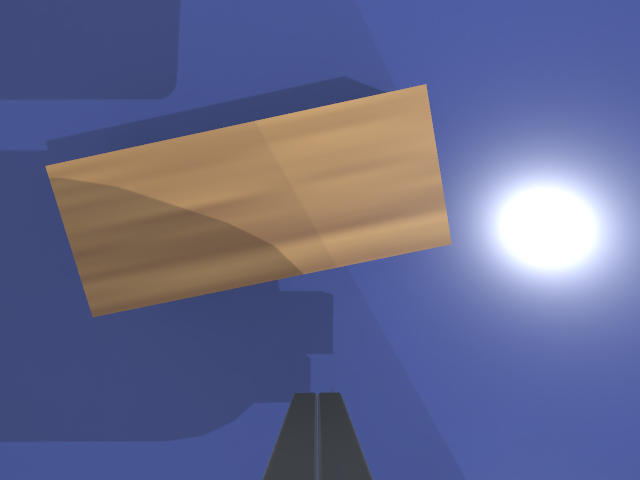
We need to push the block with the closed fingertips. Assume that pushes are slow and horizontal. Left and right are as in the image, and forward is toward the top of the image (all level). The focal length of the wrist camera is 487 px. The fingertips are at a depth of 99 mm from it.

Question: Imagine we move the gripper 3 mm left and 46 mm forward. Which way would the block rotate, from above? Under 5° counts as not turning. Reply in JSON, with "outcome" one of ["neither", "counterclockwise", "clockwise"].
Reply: {"outcome": "counterclockwise"}

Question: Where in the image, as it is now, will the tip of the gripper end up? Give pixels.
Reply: (303, 188)
